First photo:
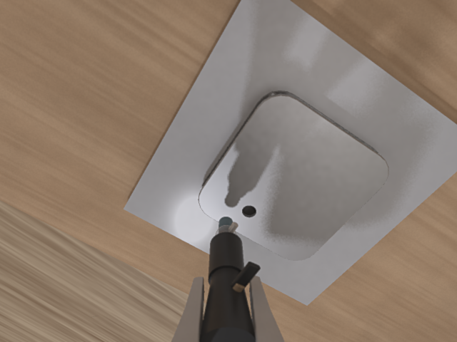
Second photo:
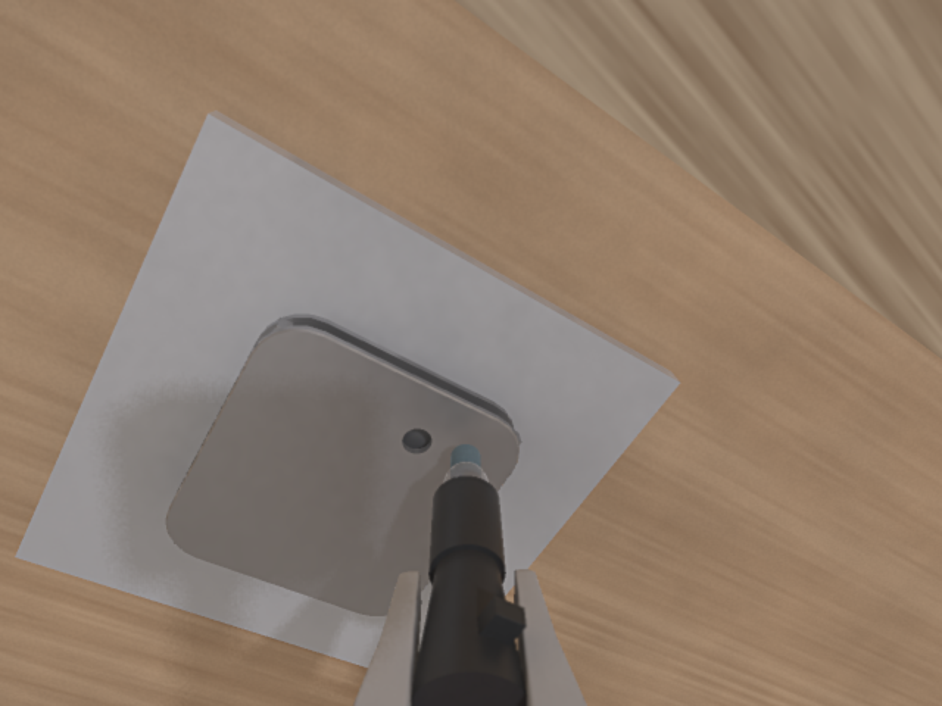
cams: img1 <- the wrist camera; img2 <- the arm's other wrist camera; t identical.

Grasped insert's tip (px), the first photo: (225, 222)
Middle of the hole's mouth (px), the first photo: (249, 211)
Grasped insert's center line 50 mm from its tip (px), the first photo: (227, 317)
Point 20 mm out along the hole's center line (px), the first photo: (248, 238)
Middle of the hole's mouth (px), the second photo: (417, 441)
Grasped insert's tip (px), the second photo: (465, 455)
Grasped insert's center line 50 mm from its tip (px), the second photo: (468, 652)
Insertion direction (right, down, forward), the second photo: [-0.11, -0.44, 0.89]
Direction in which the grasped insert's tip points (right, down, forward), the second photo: [-0.02, -0.44, 0.90]
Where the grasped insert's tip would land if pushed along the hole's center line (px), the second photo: (462, 435)
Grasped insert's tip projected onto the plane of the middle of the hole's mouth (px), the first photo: (227, 212)
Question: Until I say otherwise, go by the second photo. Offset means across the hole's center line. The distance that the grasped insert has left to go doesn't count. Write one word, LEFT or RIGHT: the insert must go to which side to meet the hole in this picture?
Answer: LEFT
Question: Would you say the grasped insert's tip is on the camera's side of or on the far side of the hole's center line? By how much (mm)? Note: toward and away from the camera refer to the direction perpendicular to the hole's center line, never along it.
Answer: Camera's side, 0.2 mm
